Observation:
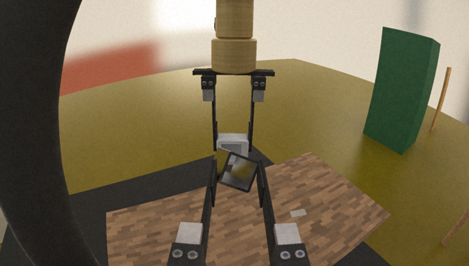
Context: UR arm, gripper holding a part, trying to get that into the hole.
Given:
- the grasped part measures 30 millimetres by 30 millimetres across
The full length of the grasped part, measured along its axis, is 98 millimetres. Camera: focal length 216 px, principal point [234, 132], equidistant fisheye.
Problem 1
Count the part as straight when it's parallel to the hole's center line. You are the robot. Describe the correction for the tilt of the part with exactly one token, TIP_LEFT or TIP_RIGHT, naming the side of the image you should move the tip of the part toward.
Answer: TIP_RIGHT
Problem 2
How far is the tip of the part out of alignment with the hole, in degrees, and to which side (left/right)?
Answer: 9 degrees, left
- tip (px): [224, 160]
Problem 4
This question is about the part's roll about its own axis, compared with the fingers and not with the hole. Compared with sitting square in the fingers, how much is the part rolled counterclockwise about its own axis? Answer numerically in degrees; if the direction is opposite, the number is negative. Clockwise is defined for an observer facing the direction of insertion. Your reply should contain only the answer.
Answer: -20
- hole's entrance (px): [231, 153]
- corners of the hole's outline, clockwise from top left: [221, 143], [241, 144], [241, 161], [221, 161]
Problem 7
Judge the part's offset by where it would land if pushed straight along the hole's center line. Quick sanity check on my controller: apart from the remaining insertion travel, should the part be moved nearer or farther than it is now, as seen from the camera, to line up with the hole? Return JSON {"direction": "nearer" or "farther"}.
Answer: {"direction": "farther"}
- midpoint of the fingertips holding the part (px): [237, 169]
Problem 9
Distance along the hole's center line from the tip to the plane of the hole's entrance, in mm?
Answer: Unclear from this far: probably 12 to 45 mm. A closer look would help.
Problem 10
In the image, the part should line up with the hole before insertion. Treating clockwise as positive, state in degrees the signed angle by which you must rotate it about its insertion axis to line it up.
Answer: -22°
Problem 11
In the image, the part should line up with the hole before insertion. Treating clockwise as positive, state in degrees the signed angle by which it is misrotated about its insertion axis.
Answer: +22°
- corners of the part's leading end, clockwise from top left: [218, 146], [239, 154], [231, 175], [210, 167]
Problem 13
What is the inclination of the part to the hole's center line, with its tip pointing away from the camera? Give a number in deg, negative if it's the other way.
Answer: 27
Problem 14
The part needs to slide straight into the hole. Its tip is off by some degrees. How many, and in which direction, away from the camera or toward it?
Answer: 27 degrees, away from the camera.
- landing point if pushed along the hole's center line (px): [225, 147]
